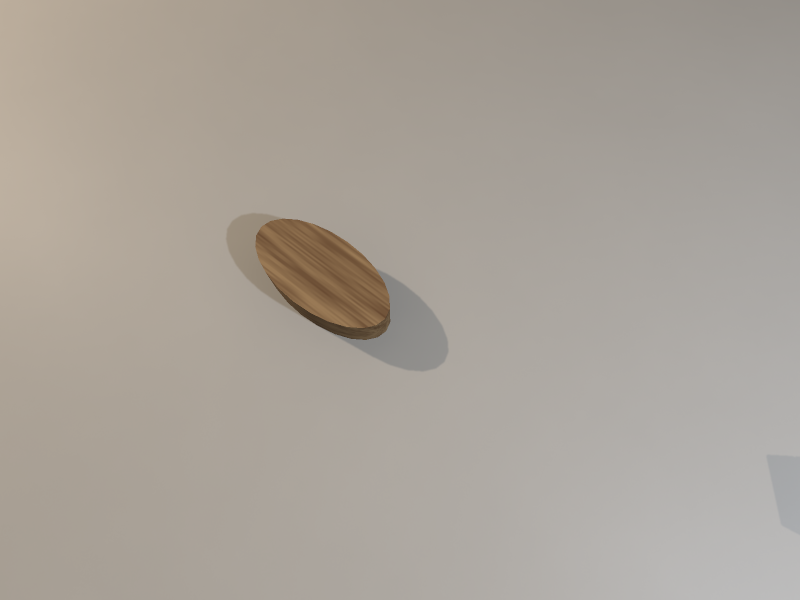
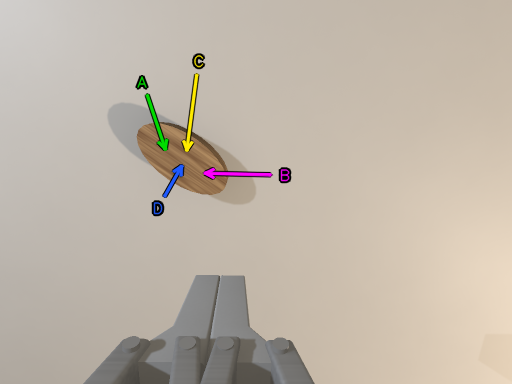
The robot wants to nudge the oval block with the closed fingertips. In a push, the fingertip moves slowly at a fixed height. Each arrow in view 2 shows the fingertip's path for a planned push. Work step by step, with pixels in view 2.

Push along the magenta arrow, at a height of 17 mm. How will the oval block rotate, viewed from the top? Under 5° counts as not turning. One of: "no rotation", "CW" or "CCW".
Center of mass: (185, 158)
Path: (270, 174) to (205, 173)
Looking along the push, its line passes 12 mm left of the center of mass.
Pushing on the left turns it clockwise.
Answer: CW
